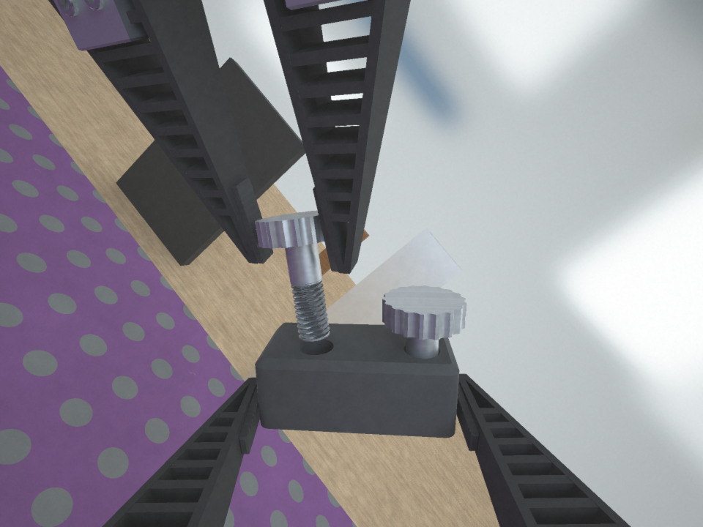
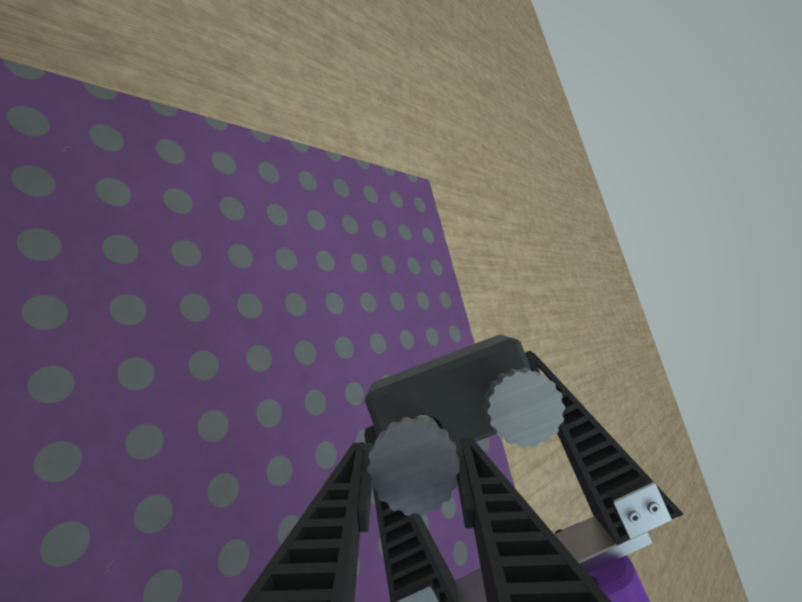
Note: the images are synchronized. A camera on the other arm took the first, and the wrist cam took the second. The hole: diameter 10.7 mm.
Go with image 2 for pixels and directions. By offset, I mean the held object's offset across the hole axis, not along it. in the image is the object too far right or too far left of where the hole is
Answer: too far left
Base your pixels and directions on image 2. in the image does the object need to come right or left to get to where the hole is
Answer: right
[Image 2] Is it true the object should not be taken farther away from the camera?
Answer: No
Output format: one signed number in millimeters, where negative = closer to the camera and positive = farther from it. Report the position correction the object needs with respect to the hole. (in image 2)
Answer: 1.6
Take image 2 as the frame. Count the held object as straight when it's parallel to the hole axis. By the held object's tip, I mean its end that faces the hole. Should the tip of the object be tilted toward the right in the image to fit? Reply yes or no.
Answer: no
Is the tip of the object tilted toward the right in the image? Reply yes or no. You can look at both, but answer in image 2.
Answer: yes
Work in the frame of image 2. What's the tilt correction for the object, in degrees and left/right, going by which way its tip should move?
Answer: 7° left
